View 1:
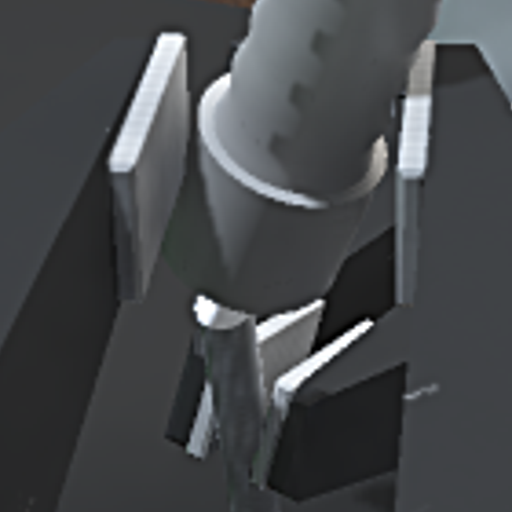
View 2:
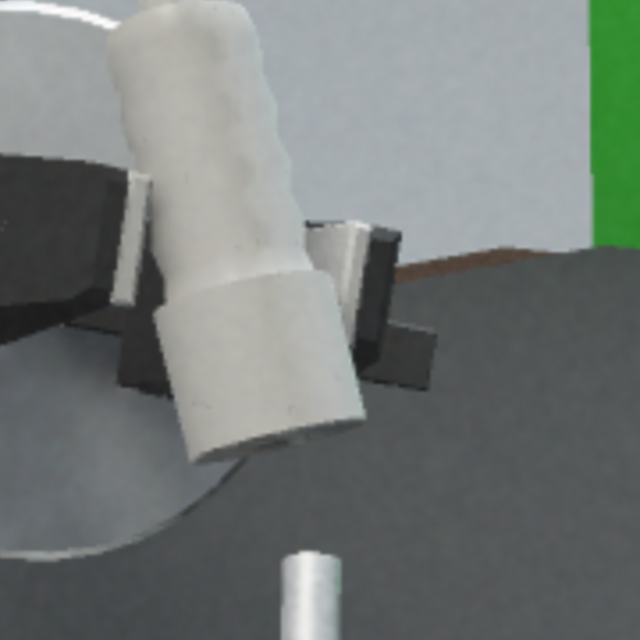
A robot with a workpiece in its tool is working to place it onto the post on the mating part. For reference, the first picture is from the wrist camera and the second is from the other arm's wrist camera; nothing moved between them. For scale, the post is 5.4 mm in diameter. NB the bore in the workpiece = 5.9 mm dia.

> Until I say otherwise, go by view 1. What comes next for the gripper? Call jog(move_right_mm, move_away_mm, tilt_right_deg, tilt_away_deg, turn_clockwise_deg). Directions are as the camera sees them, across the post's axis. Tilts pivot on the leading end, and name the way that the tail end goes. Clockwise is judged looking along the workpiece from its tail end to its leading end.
jog(-2.9, 1.9, -22, -5, 0)
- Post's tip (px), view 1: [224, 304]
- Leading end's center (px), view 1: [247, 244]
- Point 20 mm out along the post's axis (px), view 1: [205, 178]
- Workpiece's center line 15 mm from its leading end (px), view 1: [296, 128]
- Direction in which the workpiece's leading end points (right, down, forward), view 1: [-0.37, 0.78, 0.51]
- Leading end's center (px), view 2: [278, 443]
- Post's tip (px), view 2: [312, 561]
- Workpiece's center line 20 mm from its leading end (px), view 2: [228, 237]
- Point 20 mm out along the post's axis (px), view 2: [317, 364]
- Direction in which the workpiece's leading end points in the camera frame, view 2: [0.23, 0.97, 0.04]
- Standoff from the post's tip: 12 mm
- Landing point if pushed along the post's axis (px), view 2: [275, 560]
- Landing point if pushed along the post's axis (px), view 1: [256, 315]
